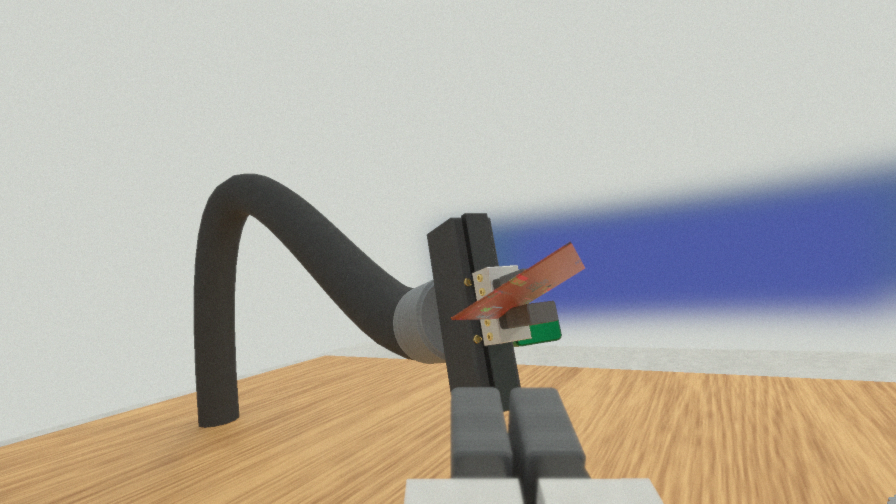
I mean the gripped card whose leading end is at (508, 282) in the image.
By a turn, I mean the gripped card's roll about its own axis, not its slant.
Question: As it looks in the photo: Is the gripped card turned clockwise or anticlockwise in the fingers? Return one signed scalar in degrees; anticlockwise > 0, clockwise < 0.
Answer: 21
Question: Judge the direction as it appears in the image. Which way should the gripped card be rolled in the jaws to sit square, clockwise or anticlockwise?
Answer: Clockwise
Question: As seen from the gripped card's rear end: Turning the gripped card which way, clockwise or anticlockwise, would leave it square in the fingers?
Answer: Anticlockwise
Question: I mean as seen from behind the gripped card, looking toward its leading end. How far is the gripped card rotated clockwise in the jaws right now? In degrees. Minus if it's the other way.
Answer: 21
